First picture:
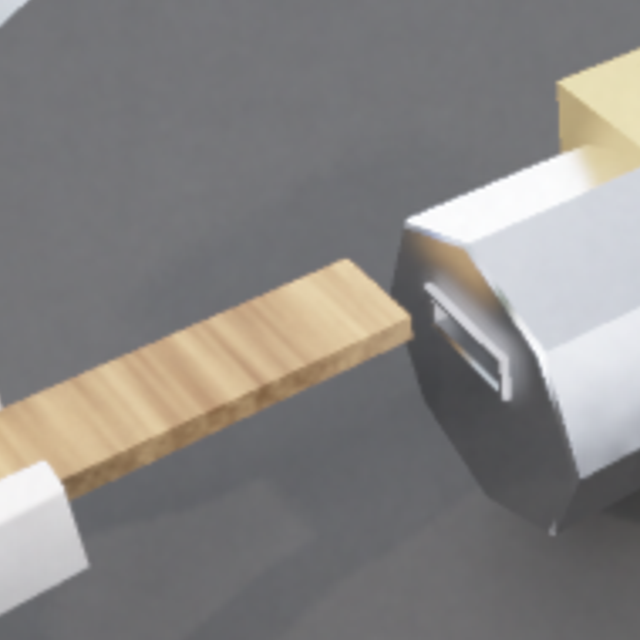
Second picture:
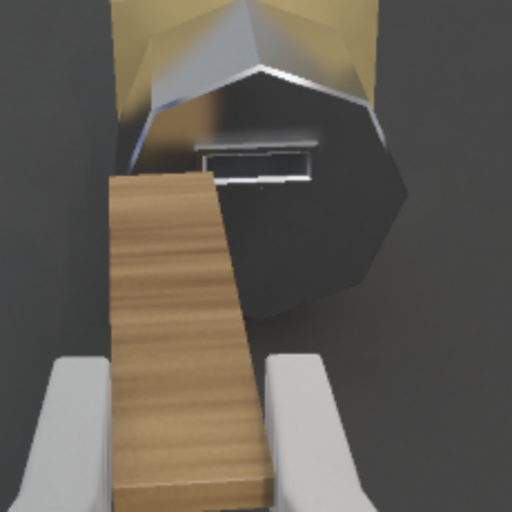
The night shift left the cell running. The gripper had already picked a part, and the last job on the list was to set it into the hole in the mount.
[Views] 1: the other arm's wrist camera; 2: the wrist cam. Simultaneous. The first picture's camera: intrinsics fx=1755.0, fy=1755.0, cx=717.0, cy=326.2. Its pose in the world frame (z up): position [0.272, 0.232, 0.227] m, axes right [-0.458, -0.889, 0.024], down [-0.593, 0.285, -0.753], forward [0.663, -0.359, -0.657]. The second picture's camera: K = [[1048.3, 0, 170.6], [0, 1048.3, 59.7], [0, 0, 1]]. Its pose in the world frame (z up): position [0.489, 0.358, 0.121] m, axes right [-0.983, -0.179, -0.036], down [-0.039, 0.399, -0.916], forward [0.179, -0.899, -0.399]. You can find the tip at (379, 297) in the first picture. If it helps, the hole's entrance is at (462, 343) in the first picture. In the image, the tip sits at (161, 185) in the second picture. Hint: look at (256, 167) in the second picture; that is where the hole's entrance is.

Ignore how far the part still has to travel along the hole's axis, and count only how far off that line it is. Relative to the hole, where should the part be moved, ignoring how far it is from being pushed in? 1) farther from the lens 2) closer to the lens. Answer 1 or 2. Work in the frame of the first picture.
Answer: 2
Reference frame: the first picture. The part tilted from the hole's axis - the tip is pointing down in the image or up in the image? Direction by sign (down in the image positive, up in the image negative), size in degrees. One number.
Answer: -1
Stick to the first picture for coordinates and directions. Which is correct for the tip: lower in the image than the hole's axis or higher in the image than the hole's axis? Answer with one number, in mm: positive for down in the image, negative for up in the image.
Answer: -14
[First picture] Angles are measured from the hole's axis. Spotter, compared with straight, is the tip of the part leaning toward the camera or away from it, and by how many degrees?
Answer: Away from the camera, 3°
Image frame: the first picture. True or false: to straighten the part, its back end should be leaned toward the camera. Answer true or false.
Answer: false
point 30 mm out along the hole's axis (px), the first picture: (320, 409)
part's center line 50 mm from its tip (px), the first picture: (140, 406)
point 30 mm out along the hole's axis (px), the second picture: (270, 244)
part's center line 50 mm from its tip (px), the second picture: (176, 326)
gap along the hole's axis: 6 mm
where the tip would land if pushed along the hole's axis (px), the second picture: (160, 172)
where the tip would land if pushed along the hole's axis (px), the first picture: (404, 286)
